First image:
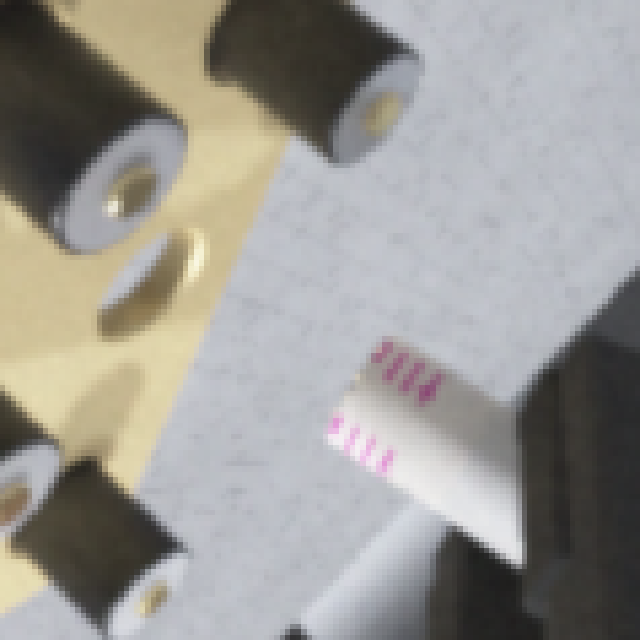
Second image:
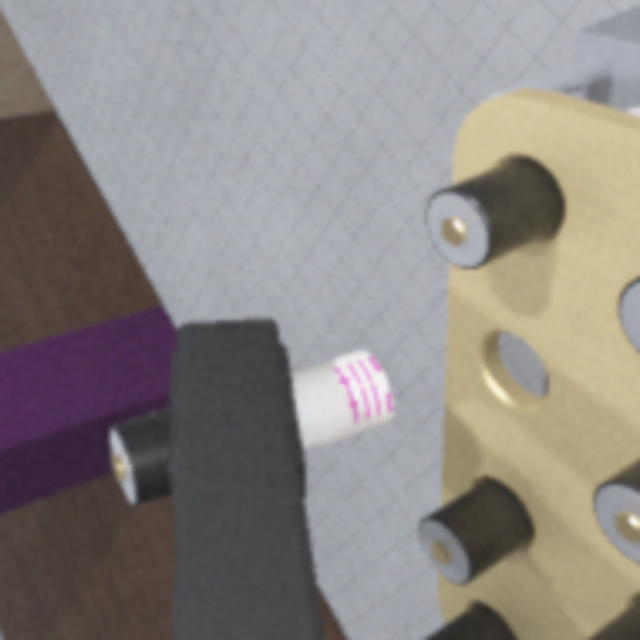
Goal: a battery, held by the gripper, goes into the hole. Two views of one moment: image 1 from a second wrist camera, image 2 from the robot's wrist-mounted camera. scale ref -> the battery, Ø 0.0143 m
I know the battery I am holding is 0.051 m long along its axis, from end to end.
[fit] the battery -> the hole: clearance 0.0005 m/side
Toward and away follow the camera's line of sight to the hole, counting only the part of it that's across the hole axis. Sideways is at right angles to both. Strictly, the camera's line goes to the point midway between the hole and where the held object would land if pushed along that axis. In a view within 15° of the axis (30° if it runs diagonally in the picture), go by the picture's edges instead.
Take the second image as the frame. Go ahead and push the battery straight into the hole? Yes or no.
No. Swing the battery's tail end 9° down in the image and 8° toward the camera, pivoting on its tip. Move the battery 0.92 cm down in the image and 0.77 cm toward the camera. Then guide it straight in.

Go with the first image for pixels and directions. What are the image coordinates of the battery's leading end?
x=359, y=384

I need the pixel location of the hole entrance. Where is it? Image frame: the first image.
x=151, y=285

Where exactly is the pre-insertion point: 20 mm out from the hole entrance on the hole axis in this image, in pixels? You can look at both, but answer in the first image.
x=273, y=394

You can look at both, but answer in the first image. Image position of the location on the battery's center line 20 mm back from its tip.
x=504, y=479

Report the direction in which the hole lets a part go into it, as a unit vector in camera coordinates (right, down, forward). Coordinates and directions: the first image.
[-0.74, -0.57, 0.36]

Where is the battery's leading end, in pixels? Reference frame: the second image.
x=373, y=387

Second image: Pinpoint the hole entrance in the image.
x=512, y=370

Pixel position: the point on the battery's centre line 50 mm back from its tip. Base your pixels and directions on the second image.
x=122, y=466

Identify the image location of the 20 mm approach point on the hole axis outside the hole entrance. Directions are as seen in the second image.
x=436, y=412

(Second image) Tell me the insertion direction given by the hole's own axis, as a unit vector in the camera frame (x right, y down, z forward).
[0.85, -0.31, 0.42]

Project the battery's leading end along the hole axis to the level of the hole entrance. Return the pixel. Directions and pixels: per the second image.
x=463, y=340

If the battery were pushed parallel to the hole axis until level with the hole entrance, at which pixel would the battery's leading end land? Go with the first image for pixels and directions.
x=217, y=261
